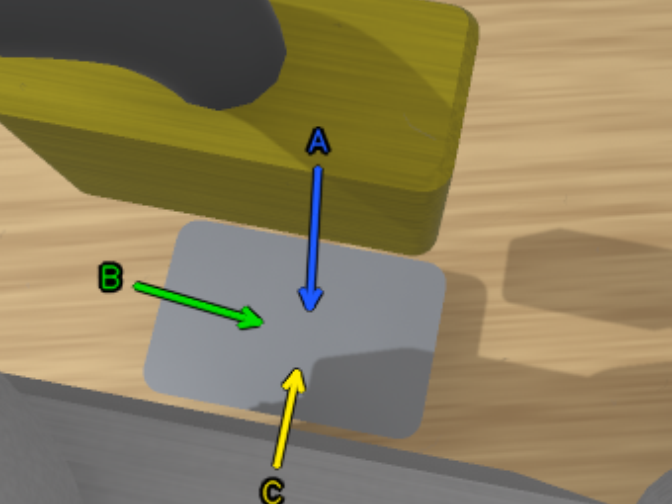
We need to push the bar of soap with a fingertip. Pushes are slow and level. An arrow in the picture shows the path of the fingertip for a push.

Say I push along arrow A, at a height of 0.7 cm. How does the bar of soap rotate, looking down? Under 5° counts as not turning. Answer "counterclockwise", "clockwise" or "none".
none
